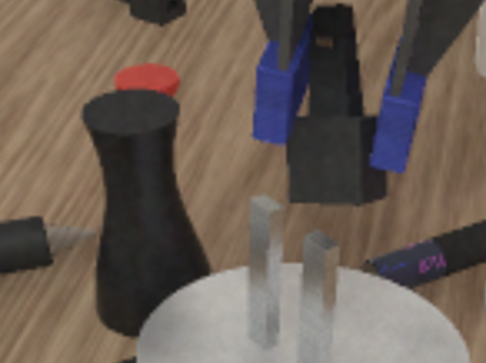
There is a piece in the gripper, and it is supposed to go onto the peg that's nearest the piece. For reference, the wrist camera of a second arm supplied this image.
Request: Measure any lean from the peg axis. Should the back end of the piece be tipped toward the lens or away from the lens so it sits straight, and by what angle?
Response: Toward the lens, 20°

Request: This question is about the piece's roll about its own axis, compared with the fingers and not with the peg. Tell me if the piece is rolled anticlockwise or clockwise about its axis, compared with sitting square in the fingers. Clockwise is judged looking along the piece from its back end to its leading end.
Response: Clockwise

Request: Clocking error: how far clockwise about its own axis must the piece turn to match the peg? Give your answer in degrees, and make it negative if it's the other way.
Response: 23

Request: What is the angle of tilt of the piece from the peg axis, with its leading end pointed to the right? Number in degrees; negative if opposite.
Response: 6

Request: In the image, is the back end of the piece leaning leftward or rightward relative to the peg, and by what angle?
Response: Leftward, 6°

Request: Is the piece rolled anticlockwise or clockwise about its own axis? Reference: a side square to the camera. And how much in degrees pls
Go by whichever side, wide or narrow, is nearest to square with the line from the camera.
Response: Clockwise, 26 deg

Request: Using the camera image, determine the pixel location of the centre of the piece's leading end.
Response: (338, 199)

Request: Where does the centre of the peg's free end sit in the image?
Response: (322, 240)

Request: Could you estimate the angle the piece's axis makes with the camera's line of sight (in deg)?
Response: 82 deg

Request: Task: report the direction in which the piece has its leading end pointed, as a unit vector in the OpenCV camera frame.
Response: [0.02, 0.95, 0.32]

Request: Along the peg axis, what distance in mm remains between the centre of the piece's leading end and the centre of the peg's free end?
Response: 10.0 mm

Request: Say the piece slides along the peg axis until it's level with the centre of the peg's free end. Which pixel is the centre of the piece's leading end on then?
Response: (335, 235)
